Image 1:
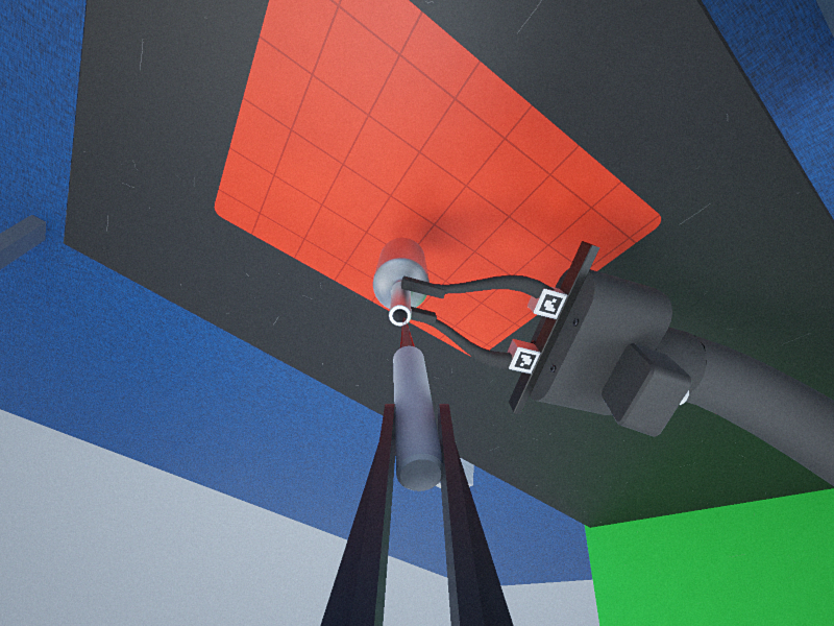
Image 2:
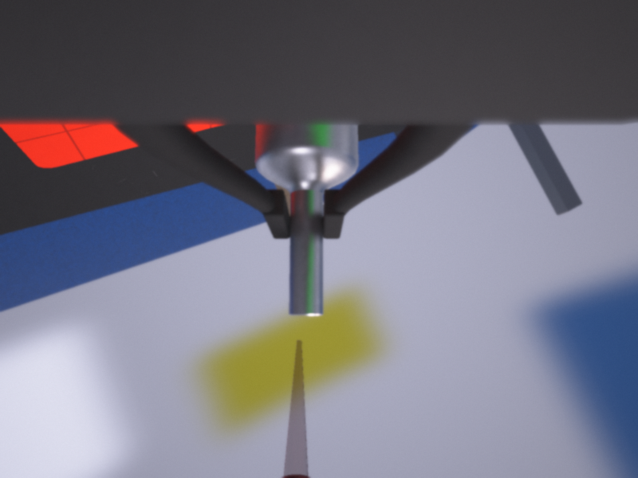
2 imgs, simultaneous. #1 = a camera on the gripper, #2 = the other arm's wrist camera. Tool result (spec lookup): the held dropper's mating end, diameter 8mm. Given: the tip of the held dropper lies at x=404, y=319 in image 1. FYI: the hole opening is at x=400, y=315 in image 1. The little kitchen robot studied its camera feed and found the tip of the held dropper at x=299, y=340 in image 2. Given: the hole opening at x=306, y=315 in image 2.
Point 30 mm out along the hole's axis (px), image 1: x=398, y=340
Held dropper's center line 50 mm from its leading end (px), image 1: x=409, y=367
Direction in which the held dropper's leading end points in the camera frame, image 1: [-0.07, -0.37, 0.93]
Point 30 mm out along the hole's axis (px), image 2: x=305, y=406
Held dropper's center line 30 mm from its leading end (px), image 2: x=296, y=436
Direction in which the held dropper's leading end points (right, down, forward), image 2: [0.01, -0.97, 0.23]
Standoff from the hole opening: 8 mm
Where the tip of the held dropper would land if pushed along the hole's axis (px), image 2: x=299, y=315
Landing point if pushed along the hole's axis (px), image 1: x=404, y=313
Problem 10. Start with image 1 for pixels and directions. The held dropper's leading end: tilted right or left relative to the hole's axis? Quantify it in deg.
Left, 2.7°
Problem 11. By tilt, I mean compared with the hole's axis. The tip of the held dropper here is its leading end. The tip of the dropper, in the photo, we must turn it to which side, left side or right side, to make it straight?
right
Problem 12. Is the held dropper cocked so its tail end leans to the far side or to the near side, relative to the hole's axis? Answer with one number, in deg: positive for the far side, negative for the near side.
-0.1
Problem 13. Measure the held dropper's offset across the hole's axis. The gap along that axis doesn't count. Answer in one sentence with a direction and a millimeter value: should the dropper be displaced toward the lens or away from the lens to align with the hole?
It should be displaced 2 mm away from the lens.
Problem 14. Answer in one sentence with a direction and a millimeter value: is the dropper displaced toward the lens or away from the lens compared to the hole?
It is displaced 2 mm toward the lens.
